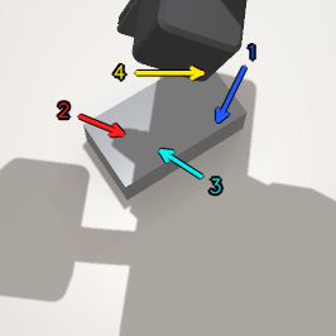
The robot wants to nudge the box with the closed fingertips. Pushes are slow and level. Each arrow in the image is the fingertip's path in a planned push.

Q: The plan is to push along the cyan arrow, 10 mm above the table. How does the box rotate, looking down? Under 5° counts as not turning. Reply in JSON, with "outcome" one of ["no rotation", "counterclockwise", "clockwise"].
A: {"outcome": "clockwise"}
